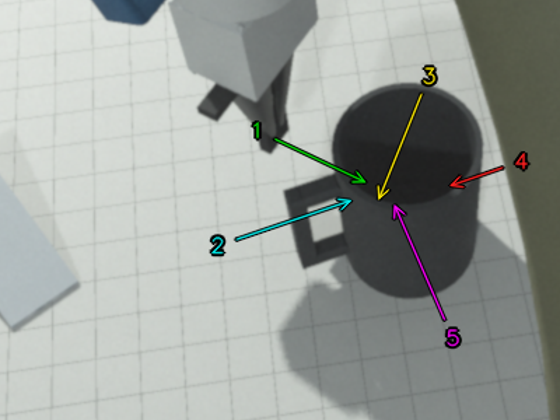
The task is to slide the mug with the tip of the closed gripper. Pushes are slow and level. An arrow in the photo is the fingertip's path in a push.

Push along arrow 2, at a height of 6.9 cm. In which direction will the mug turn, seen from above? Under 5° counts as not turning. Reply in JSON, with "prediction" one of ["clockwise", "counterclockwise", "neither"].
{"prediction": "neither"}
